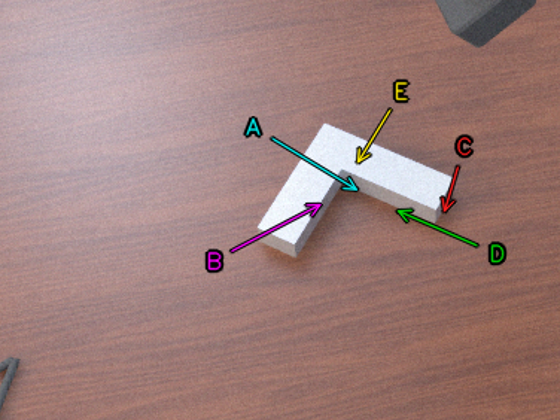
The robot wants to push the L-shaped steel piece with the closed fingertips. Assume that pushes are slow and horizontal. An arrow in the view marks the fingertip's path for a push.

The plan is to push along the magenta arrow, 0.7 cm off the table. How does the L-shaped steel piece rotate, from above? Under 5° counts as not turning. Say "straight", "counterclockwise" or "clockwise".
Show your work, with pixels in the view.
The push goes from (231, 251) to (319, 204).
In the view, it goes mostly right.
The center of mass is at (348, 185).
The push's line passes through the center of mass.
Pushing right, through the center of mass, slides it with almost no turn.
Answer: straight
